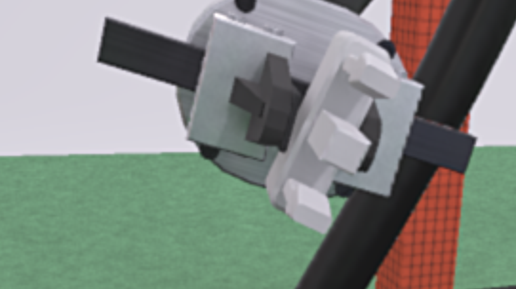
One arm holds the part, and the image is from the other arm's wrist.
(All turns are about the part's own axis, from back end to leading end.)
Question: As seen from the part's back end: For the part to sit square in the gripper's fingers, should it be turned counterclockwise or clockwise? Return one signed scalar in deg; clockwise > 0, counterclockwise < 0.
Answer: +10

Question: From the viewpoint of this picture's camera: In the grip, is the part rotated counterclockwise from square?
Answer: No

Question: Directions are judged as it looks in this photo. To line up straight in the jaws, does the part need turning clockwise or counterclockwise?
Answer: Counterclockwise
